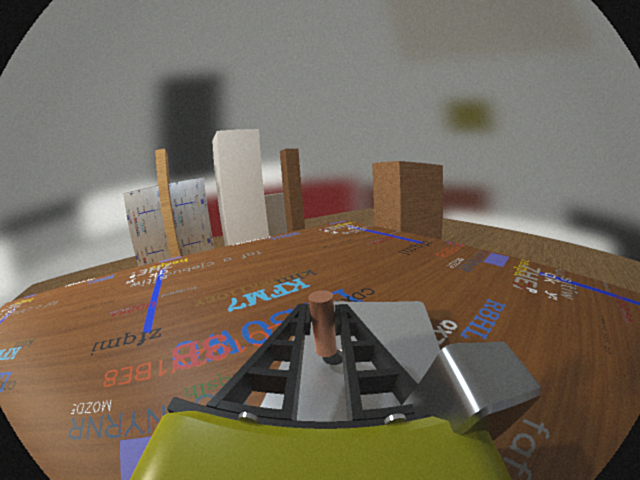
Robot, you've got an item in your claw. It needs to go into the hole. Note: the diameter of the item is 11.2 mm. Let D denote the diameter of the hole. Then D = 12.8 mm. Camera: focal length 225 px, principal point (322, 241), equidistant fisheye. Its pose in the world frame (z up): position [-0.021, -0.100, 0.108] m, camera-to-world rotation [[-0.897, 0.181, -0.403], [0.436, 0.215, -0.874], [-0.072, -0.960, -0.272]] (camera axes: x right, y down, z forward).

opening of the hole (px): (334, 356)
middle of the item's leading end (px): (326, 349)
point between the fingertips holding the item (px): (323, 309)
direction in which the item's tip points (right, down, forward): [0.08, 0.96, 0.27]
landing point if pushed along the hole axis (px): (327, 360)
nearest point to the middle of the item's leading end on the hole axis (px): (333, 346)
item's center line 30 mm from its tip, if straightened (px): (322, 302)
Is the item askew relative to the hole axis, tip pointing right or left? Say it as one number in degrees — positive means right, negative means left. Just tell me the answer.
1
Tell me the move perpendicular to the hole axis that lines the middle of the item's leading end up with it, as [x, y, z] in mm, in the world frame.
[-4.7, -0.5, 0.0]
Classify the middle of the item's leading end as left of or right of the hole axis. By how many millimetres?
left, 4.1 mm
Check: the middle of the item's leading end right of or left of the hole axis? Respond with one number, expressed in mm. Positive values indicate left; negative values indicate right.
4.1
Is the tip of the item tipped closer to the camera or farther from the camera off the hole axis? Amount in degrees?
0°
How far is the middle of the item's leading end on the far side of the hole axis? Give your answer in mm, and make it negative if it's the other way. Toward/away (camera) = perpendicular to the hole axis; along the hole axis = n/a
-2.4
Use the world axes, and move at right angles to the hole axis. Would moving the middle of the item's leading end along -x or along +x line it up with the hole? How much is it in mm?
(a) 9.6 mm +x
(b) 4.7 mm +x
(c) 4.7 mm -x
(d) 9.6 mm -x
c
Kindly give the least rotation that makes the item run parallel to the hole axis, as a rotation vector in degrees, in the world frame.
[0, -1, 0]
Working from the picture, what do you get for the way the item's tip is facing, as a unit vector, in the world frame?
[-0.01, 0.01, -1.00]
